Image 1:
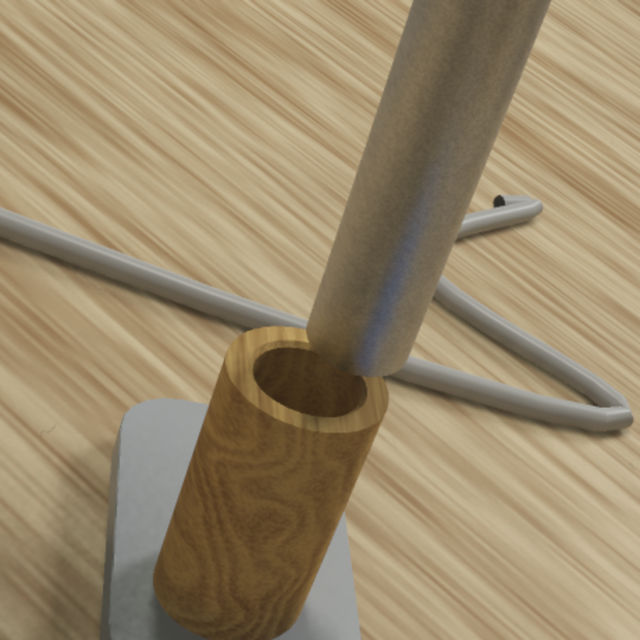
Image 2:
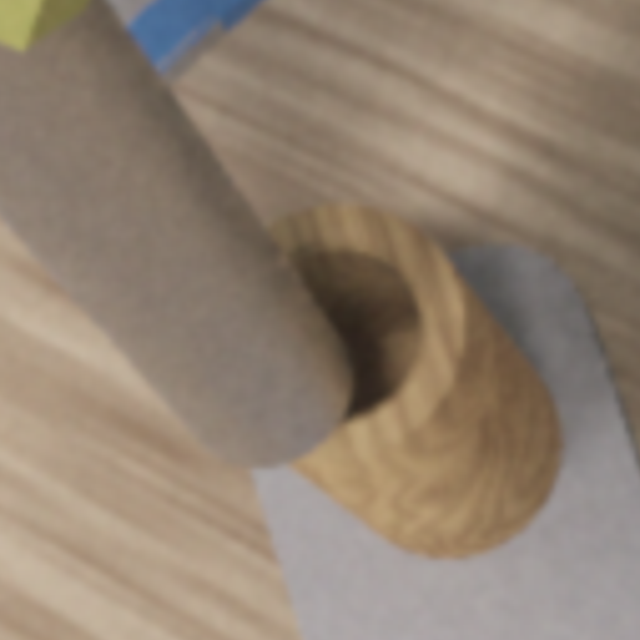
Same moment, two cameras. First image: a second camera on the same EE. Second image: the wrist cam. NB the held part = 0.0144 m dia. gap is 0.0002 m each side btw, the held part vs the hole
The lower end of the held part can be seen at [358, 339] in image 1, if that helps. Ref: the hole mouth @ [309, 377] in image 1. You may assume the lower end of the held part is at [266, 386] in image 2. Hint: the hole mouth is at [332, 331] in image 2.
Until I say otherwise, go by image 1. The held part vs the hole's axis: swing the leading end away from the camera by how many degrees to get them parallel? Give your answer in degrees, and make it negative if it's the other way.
-7

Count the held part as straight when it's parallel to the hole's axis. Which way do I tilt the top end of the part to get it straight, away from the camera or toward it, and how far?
Away from the camera, 7 degrees

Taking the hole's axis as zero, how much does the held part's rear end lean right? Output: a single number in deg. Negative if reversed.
-1

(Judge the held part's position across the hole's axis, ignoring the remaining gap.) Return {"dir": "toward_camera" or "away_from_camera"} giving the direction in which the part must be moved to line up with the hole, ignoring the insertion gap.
{"dir": "toward_camera"}

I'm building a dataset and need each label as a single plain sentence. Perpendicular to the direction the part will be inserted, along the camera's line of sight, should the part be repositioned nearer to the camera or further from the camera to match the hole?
It should be repositioned nearer to the camera.
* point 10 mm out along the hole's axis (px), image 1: [331, 318]
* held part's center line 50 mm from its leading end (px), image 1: [474, 21]
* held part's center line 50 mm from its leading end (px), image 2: [44, 102]
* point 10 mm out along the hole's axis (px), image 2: [296, 297]
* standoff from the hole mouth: 0.48 cm
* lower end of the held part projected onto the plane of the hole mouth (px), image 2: [283, 401]
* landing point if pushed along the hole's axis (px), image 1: [347, 367]

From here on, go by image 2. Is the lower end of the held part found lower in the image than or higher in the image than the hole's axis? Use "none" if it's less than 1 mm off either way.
lower

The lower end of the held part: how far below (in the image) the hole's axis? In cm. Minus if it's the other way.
0.56

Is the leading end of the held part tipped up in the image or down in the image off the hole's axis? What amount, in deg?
down, 7°

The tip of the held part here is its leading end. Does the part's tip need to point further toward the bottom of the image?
No
